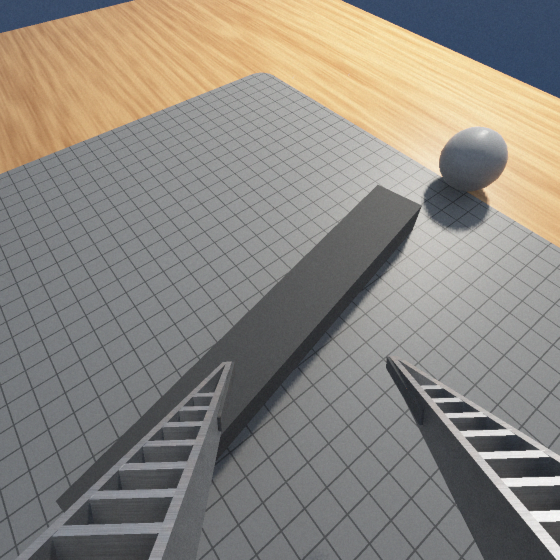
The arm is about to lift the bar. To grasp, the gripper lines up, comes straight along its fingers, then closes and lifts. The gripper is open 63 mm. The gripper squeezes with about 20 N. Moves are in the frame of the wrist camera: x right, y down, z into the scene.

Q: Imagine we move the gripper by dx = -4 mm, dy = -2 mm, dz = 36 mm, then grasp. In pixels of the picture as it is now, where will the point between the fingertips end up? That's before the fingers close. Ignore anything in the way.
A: [297, 344]

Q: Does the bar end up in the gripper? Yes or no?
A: No

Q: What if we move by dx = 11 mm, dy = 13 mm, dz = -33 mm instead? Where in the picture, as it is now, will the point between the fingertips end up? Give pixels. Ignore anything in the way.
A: [351, 428]

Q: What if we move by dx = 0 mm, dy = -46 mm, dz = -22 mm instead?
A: [315, 250]
